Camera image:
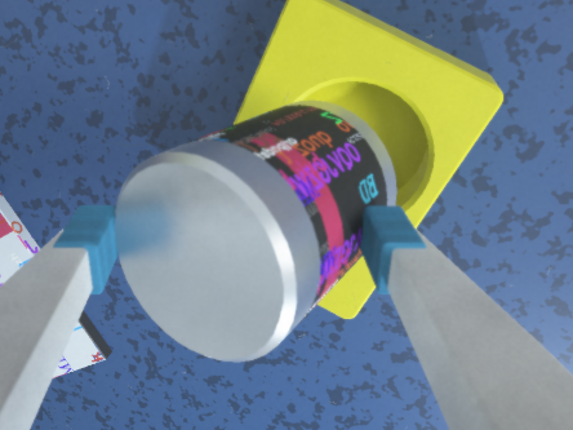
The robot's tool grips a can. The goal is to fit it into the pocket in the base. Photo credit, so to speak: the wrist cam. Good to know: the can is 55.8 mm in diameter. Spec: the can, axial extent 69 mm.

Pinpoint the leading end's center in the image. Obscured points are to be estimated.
(318, 180)
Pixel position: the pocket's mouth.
(350, 157)
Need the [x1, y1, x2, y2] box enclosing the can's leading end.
[254, 105, 391, 250]
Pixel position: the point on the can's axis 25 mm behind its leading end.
(282, 205)
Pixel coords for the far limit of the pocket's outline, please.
(326, 218)
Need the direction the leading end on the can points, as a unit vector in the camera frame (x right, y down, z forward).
[0.55, -0.33, 0.77]
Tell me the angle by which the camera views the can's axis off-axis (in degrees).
32°
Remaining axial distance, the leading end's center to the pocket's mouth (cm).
2.83 cm
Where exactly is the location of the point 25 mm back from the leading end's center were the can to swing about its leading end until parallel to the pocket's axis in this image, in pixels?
(305, 210)
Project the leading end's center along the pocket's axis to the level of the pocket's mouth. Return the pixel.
(329, 155)
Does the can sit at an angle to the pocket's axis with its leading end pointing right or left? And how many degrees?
right, 17°
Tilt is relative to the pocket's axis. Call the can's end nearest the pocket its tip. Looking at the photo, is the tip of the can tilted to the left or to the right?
To the right.
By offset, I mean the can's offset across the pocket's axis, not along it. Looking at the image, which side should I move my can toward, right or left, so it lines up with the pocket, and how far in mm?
Right, 7.7 mm
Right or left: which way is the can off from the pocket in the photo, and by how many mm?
Left, 7.7 mm
